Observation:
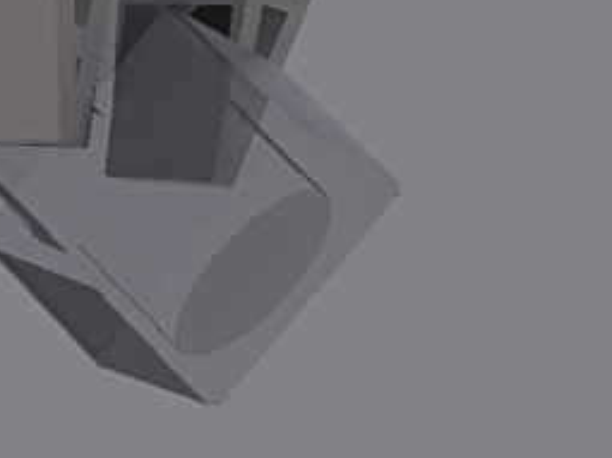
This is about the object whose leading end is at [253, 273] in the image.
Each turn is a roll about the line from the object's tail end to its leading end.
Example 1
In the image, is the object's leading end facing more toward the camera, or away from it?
toward
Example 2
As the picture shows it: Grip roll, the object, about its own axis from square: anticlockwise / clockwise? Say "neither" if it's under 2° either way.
clockwise
